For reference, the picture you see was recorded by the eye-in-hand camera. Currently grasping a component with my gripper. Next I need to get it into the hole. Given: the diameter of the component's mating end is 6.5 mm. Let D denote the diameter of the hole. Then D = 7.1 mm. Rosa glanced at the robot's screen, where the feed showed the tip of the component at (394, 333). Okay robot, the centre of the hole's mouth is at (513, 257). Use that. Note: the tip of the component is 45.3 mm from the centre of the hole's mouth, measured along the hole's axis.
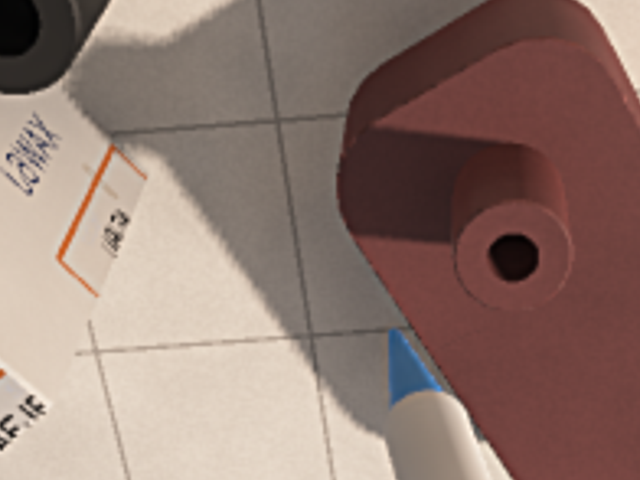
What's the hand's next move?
Swing the component's rear end 11 deg left, pivoting on its tip. Move the component 14.1 mm right and 12.2 mm farther from the camera. Then push it straight in.
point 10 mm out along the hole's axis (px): (515, 291)
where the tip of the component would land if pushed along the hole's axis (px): (404, 170)
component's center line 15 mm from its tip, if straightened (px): (389, 405)
